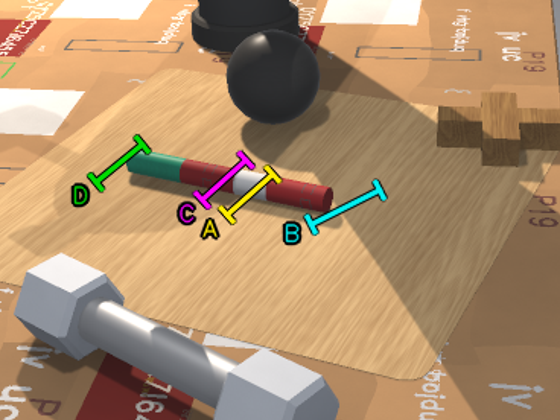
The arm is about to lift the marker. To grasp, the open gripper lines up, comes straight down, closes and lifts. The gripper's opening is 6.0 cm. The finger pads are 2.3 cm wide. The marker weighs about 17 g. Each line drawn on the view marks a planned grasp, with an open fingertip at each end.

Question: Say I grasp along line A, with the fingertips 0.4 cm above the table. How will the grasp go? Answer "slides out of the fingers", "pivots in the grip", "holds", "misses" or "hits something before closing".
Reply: holds
